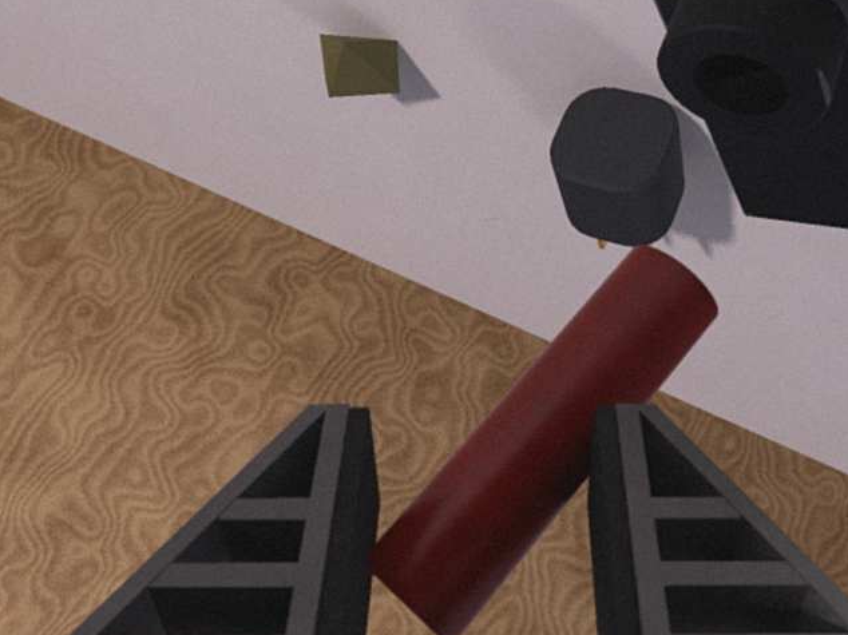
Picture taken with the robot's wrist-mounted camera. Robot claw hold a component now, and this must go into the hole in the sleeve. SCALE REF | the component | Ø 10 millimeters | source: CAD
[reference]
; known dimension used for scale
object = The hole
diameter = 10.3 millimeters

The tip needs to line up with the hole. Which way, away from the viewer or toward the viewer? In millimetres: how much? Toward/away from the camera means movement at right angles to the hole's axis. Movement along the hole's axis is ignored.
away, 3 mm
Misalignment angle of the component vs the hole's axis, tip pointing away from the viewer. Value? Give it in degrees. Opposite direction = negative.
0
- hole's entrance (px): (739, 85)
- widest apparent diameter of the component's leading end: 108 px
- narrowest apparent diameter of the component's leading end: 40 px
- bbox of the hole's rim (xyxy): [693, 54, 788, 115]
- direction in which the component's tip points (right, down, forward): [0.65, -0.67, 0.35]
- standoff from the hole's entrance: 25 mm
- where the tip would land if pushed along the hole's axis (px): (748, 72)
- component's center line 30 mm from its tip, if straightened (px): (560, 605)
